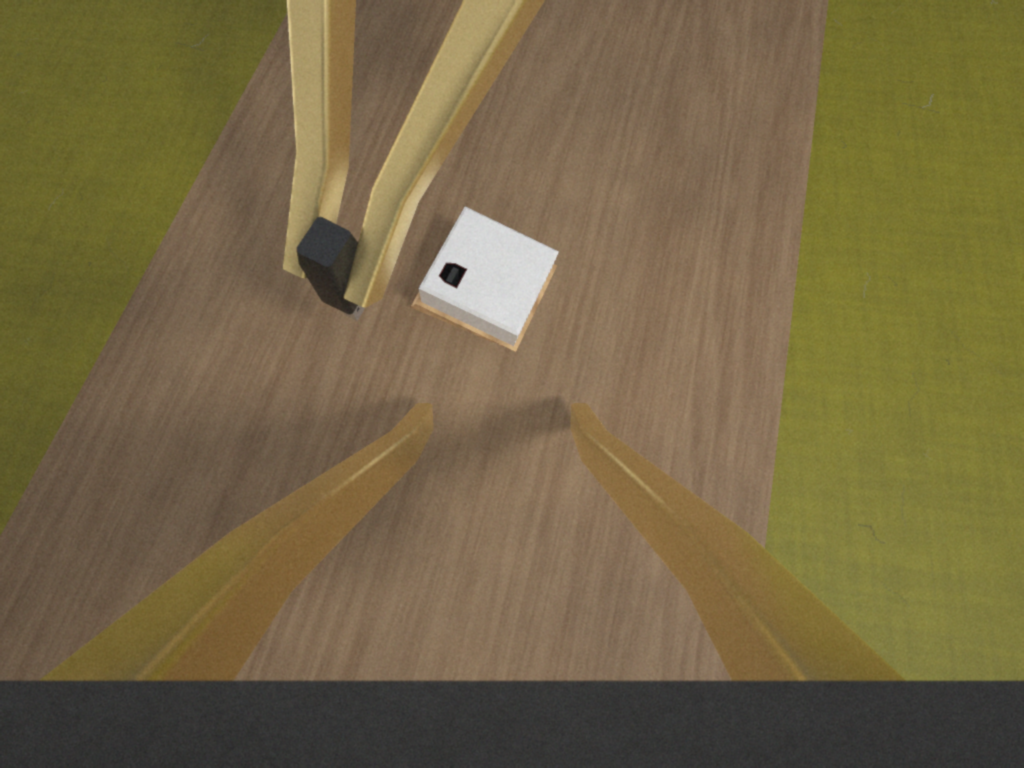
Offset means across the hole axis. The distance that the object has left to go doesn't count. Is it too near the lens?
Yes

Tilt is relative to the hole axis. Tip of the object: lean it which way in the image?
Right

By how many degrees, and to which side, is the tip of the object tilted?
3° to the left

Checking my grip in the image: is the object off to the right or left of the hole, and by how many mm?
Left, 36.2 mm

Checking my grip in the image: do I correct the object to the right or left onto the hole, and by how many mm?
Right, 36.2 mm
